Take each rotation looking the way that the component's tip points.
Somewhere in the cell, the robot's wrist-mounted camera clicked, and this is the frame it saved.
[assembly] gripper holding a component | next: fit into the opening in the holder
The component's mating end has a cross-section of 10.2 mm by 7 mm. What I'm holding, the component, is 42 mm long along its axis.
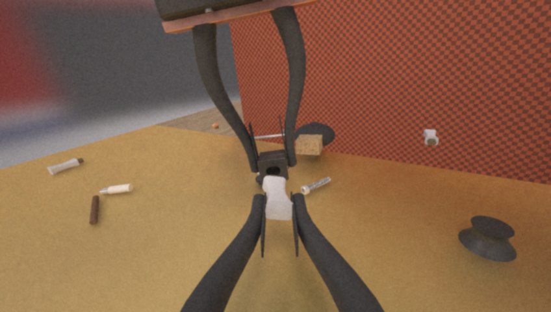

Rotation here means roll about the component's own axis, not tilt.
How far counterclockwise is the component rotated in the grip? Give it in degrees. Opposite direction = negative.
-10
